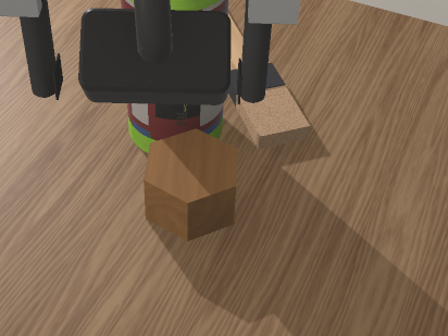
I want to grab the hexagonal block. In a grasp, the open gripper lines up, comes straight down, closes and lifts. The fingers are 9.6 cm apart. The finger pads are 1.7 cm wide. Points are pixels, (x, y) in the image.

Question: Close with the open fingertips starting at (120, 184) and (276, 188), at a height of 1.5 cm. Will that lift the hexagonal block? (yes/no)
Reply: yes
